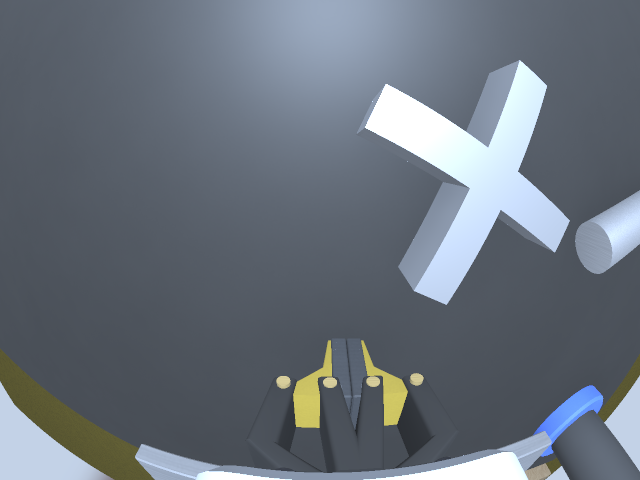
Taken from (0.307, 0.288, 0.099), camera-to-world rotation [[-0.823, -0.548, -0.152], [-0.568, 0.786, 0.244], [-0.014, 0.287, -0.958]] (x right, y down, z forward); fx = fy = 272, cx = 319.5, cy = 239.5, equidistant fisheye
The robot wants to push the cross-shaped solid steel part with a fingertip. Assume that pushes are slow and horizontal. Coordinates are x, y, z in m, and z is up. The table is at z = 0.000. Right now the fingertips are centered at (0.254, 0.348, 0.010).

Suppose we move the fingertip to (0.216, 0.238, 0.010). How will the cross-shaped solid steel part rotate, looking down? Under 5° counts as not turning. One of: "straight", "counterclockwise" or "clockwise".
counterclockwise

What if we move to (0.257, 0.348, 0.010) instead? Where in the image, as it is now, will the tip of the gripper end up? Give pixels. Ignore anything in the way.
(338, 355)

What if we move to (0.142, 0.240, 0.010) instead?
(597, 285)

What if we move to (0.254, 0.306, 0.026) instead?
(424, 308)
